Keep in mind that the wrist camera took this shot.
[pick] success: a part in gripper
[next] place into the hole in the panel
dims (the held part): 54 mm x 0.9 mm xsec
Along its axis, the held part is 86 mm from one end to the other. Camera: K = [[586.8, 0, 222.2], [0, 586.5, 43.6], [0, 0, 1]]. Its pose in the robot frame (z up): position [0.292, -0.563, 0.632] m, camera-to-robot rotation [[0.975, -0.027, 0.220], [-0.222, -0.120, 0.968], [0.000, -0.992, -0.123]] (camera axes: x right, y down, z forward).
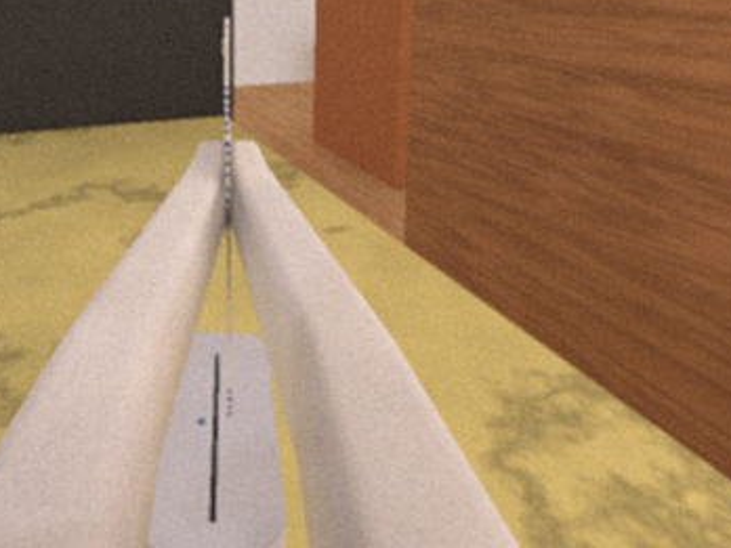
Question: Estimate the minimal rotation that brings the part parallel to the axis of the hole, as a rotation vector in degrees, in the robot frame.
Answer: [0, 1, 0]

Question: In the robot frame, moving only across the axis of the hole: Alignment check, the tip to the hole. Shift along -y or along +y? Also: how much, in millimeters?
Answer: -y, 10.2 mm

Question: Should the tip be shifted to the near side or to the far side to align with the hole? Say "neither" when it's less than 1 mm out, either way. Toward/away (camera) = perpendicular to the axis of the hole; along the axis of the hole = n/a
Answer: near side

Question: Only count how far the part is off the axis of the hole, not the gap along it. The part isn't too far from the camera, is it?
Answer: Yes, it is.

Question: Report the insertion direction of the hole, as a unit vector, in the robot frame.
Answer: [0.00, 0.00, -1.00]

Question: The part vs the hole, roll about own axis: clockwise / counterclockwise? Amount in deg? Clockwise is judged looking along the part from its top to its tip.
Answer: 0°

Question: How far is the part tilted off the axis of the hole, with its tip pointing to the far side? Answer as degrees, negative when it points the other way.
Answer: 0
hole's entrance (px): [215, 422]
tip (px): [230, 342]
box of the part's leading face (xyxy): [228, 291, 232, 413]
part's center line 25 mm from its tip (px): [229, 255]
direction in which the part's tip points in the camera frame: [0.01, 0.99, 0.12]
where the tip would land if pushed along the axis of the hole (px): [229, 390]
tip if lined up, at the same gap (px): [215, 371]
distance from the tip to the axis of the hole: 12.0 mm
